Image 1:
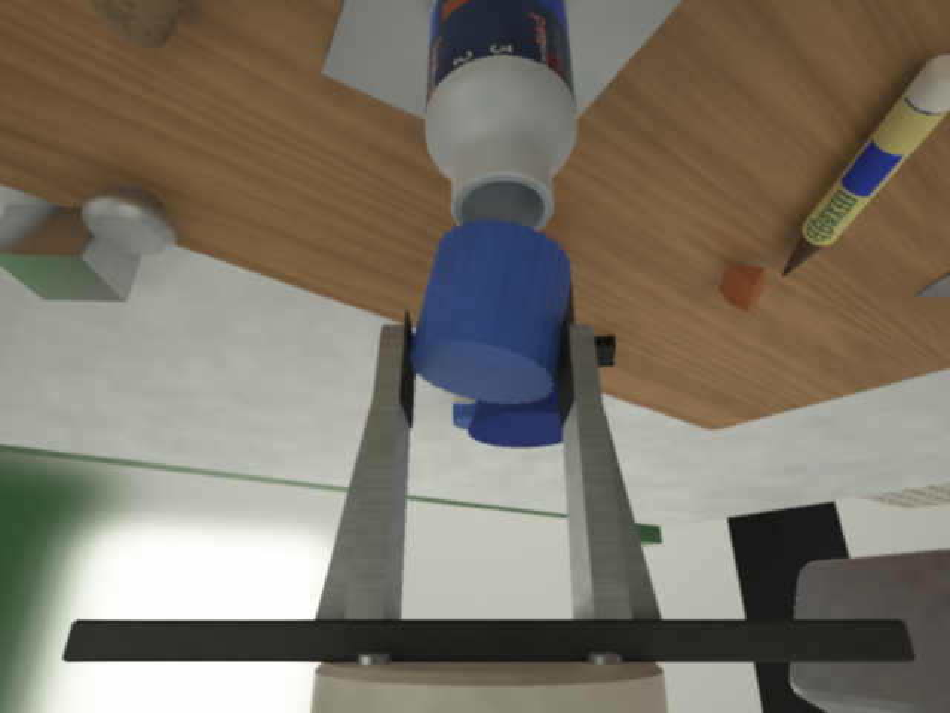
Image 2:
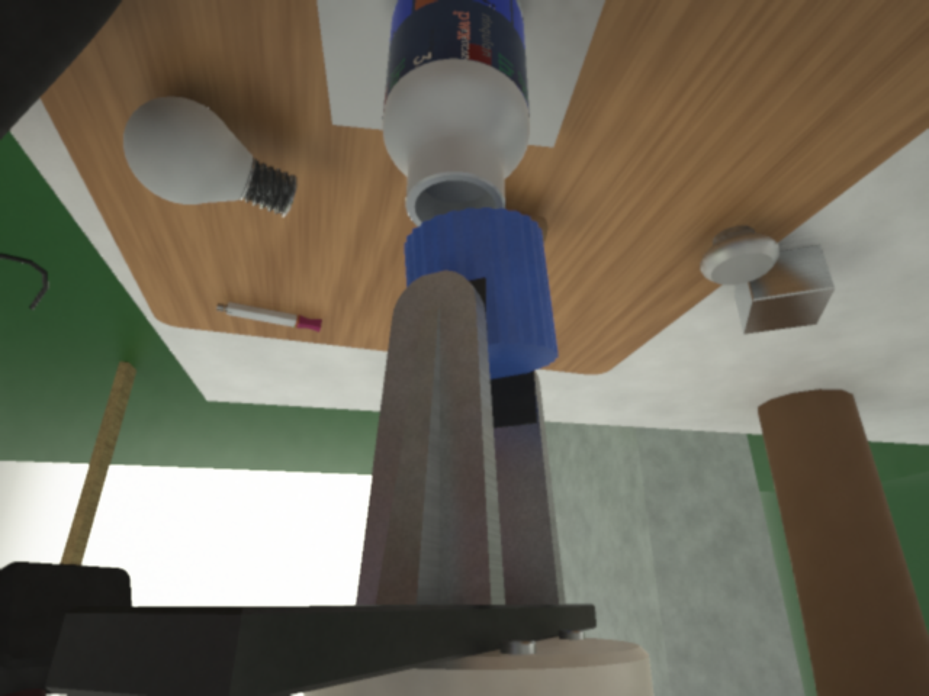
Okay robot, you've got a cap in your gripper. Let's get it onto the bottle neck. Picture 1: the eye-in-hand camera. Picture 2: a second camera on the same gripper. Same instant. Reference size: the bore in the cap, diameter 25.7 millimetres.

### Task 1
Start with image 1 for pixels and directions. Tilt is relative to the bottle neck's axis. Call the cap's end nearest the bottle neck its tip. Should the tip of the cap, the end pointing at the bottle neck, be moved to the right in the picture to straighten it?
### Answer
No
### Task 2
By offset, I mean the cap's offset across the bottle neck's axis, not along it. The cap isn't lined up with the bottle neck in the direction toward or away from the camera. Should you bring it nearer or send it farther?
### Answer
Nearer
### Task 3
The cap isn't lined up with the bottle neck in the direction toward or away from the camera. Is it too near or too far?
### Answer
Too far
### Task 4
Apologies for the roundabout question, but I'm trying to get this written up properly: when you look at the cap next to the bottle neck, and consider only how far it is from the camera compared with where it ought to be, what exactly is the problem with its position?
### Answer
It's too far from the camera
